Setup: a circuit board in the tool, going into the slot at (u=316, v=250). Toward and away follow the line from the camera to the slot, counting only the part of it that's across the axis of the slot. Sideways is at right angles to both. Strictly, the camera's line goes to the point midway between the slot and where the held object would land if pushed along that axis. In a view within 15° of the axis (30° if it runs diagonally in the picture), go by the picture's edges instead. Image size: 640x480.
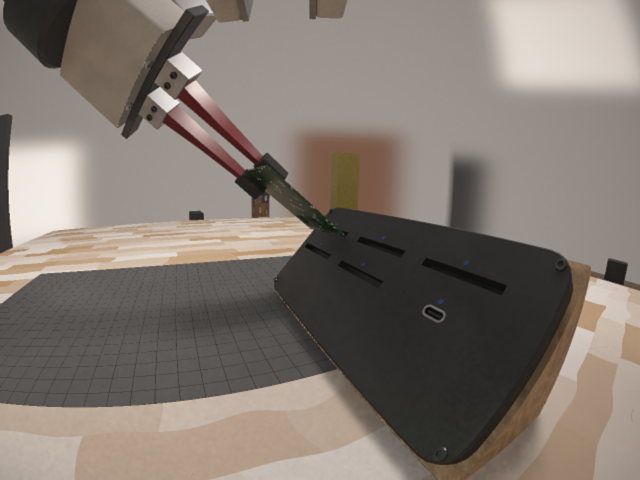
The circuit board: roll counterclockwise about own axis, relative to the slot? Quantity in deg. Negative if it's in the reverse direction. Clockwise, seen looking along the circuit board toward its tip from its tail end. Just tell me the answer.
7

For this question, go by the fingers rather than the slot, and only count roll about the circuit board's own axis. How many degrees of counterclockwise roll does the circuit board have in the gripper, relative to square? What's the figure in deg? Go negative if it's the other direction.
-29

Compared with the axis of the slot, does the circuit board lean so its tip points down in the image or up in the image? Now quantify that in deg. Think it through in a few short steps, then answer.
Tip at [326, 231]
50 mm back along its center line: [271, 183]
If it were straight, that would be at [270, 180]
The difference has a component of 2.4 px down in the image
At about 1.68 px/mm, that's 2.4 / 1.68 = 1.4 mm
Its tail end leans asin(1.4 / 50) = 2° that way, so its tip points up in the image
Answer: 2 degrees up

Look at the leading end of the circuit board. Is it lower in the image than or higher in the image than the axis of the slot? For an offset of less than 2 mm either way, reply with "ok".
higher

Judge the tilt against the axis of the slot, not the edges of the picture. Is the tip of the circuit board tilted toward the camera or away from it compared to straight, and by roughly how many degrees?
Away from the camera, 8°

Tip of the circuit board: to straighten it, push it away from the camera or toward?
Toward
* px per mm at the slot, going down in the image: 1.5
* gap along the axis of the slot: 2.9 mm
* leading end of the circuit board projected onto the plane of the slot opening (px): [329, 234]
